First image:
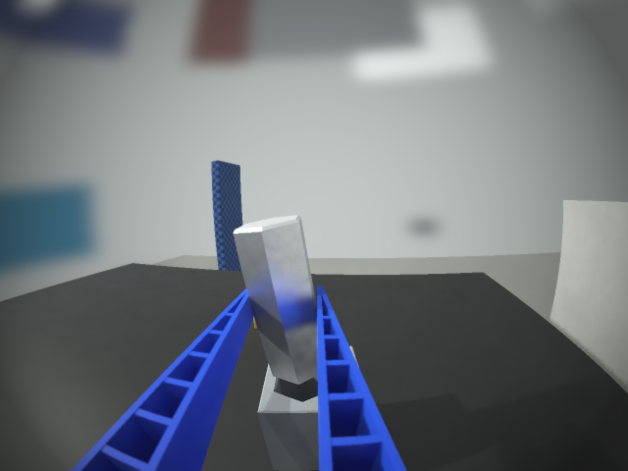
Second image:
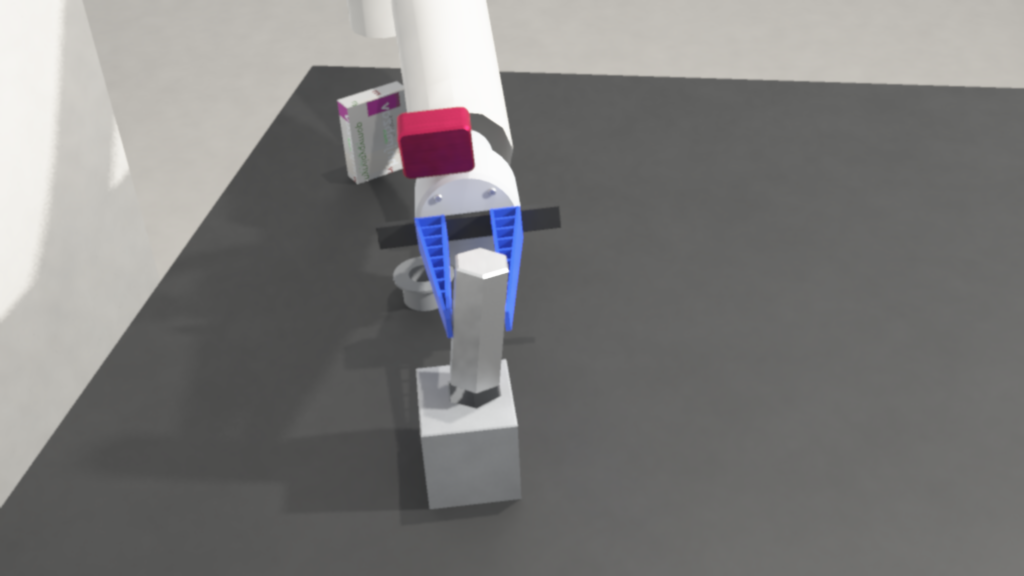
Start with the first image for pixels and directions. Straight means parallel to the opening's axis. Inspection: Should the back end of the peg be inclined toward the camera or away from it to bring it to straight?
The back end should be inclined 4° away from the camera.

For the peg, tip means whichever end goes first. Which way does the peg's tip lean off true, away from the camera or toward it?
Away

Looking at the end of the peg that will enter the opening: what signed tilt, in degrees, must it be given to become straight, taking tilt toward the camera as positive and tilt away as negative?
4°

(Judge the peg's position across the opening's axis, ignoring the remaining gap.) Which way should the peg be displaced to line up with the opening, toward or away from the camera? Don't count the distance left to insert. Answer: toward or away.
toward

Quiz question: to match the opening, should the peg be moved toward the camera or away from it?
Toward it

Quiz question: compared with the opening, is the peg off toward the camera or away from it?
Away from it

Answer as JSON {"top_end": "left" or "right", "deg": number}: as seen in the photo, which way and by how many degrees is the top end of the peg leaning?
{"top_end": "left", "deg": 7}

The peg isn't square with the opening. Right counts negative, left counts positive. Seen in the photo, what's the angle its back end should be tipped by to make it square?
-7°
